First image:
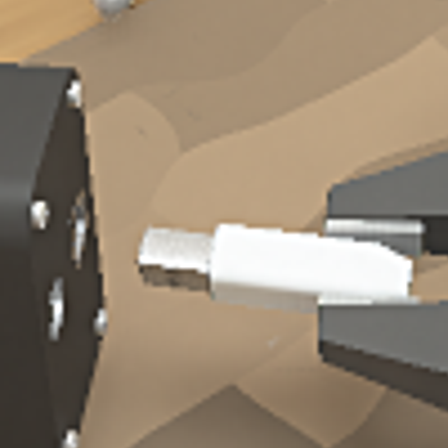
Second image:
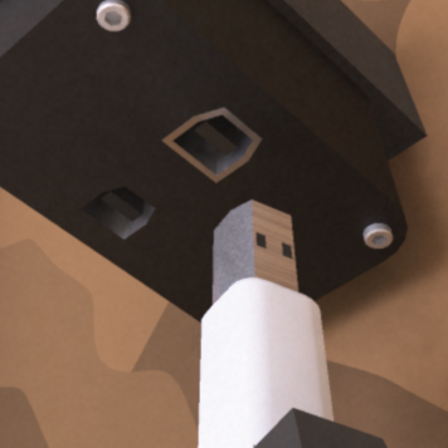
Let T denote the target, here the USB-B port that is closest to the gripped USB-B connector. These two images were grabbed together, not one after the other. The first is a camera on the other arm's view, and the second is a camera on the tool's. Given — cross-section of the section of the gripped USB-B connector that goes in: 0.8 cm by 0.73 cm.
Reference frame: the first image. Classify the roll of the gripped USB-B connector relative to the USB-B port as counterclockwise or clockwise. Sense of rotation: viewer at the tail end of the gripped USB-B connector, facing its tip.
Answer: counterclockwise
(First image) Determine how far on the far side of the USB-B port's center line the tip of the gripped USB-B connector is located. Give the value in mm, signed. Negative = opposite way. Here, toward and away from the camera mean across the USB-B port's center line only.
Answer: 5.0
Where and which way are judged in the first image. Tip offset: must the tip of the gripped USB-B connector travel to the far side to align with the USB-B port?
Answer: no
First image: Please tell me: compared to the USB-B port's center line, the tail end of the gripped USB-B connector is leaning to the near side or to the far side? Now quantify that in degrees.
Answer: near side, 1 degree
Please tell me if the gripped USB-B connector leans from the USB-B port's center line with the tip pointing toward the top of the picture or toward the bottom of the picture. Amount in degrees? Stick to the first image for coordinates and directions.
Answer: up, 3 degrees
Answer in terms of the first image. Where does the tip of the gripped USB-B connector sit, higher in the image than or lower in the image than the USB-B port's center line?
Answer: lower
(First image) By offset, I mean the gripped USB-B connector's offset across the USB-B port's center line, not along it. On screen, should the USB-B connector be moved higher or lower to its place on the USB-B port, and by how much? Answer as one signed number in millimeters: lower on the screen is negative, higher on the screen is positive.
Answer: +3.8 mm
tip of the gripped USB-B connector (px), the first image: [143, 254]
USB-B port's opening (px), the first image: [79, 226]
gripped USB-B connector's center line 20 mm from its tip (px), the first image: [262, 268]
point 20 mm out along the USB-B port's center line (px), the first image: [199, 235]
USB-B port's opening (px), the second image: [216, 142]
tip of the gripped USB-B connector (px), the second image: [255, 223]
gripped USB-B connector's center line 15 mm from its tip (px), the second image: [261, 338]
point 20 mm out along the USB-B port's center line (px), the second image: [218, 267]
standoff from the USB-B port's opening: 10.2 mm
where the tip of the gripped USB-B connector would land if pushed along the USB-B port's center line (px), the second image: [251, 164]
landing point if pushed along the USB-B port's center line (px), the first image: [83, 249]
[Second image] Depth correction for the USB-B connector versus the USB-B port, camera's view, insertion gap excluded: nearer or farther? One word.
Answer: nearer
